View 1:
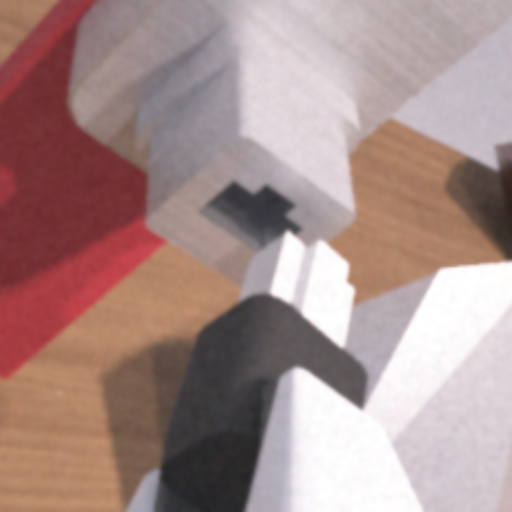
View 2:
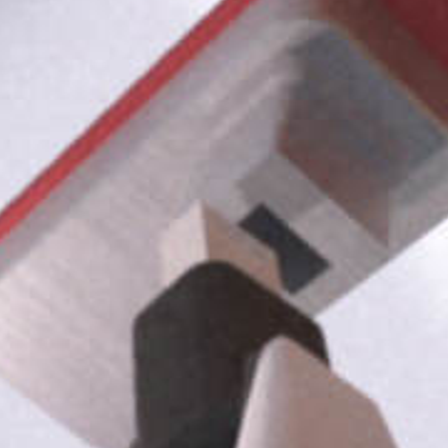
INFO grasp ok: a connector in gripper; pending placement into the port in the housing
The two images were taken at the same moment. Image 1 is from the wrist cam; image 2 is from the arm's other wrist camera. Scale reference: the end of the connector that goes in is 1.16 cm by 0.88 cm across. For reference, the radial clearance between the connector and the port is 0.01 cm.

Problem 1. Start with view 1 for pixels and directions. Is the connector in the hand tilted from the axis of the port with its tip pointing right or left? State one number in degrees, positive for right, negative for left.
12
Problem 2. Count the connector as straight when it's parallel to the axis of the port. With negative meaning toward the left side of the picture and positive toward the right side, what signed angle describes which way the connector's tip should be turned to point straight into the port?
-12°
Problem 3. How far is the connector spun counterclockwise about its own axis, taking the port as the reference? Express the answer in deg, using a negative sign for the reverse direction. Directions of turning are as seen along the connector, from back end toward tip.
0
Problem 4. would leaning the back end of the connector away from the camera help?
yes
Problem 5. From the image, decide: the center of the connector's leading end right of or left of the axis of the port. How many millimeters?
Right, 6.1 mm
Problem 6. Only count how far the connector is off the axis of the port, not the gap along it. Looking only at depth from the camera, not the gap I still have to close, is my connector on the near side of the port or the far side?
It's on the far side.
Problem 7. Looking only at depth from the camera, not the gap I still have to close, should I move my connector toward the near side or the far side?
Toward the near side.
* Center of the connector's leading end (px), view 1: x=302, y=272
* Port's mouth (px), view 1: x=250, y=220
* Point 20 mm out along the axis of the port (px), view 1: x=254, y=338
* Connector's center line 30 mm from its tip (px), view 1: x=259, y=454
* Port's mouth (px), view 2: x=277, y=250
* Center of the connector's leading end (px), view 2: x=218, y=243
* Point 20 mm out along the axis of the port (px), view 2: x=259, y=356
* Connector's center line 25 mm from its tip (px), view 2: x=237, y=397
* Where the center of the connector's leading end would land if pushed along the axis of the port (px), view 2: x=224, y=218
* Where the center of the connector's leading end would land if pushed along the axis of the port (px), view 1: x=300, y=243
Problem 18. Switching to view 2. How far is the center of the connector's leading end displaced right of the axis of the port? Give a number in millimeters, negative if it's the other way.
-6.9
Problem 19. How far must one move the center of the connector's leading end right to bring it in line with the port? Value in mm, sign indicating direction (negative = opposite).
6.9
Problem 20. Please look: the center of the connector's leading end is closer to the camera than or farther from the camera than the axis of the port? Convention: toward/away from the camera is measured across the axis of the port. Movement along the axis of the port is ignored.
Closer
